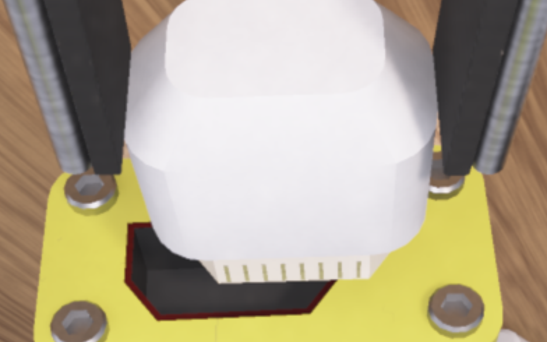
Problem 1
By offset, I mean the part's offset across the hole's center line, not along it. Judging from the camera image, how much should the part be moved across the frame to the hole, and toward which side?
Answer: 7.3 mm toward the left
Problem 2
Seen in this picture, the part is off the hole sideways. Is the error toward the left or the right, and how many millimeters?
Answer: Toward the right, 7.3 mm
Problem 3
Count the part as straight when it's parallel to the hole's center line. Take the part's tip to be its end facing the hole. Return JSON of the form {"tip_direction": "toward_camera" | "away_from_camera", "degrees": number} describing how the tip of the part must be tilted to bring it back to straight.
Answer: {"tip_direction": "toward_camera", "degrees": 3}
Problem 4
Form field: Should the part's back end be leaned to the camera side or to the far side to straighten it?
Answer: The back end should be leaned 3° to the far side.
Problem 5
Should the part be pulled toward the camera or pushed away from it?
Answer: pushed
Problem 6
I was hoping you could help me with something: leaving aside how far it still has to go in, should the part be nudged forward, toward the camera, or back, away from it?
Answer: back
